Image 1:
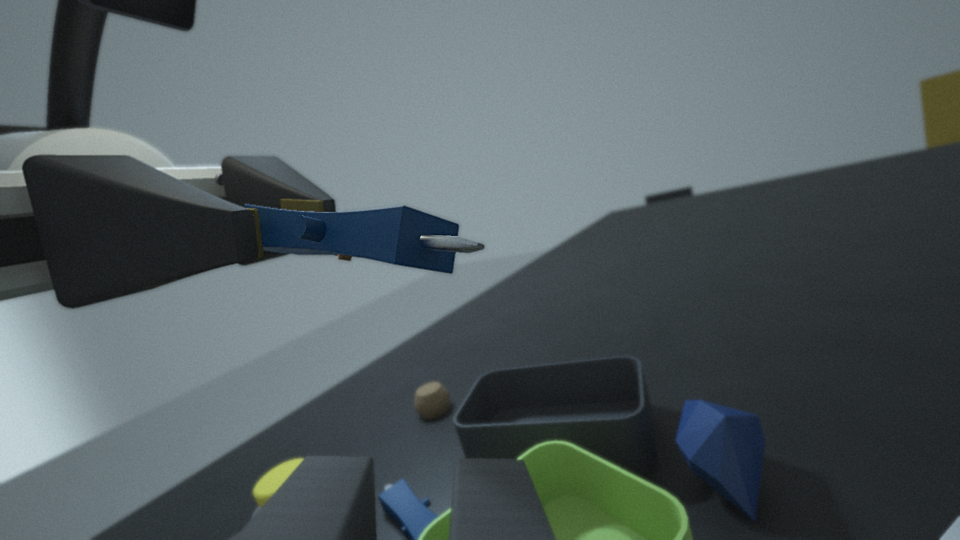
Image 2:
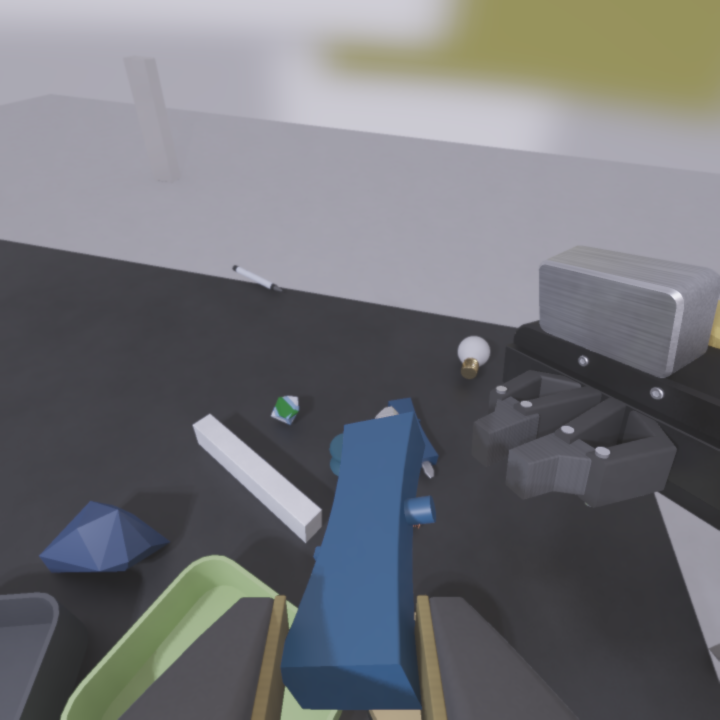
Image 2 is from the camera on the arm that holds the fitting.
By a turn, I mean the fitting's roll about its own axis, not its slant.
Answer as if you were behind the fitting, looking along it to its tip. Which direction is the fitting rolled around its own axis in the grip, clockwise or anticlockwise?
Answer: Anticlockwise

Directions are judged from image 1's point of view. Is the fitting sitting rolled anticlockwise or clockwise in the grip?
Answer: Clockwise
